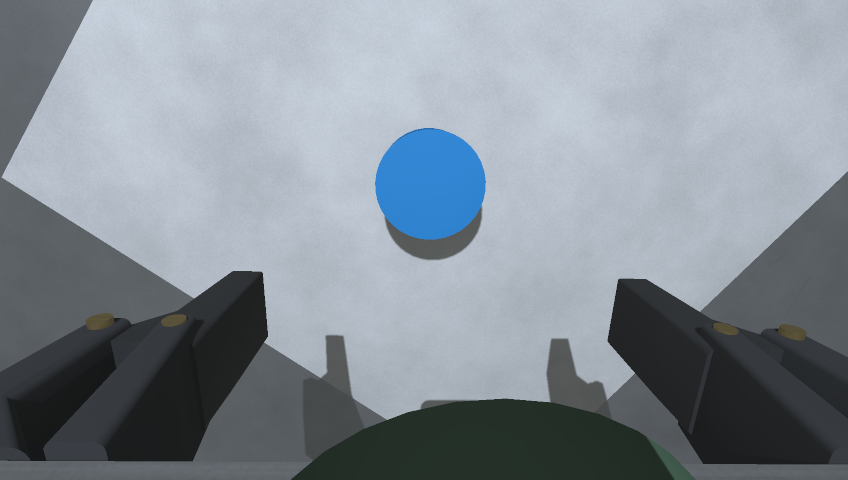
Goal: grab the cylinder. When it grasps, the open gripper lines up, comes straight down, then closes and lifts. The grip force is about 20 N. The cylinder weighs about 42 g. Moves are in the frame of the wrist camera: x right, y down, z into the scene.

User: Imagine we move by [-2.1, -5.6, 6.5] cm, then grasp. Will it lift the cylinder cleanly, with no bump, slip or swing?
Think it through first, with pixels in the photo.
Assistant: Open fingertips: [273, 162] and [503, 168]
Their height above the table: 1.3 cm
Way in: clear.
The fingers overlap it by 1.2 cm from their tips.
Width at the pads: 4.8 cm
Once gripped, the pads press on it head-on.
Weight: about 42 g
Center of mass: [429, 182], 0.7 cm horizontally from the middle of where it's gripped
The pads can hold that.
Answer: Yes

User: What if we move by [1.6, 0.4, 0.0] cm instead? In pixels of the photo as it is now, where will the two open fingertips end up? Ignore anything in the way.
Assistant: [318, 317] and [664, 322]

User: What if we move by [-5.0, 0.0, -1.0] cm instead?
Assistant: [72, 310] and [453, 316]

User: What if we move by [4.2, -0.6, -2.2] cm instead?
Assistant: [397, 294] and [813, 302]

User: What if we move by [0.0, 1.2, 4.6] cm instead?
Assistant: [308, 315] and [562, 319]

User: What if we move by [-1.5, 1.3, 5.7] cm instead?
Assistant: [281, 315] and [521, 319]

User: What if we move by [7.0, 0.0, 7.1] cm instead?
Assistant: [469, 281] and [689, 285]
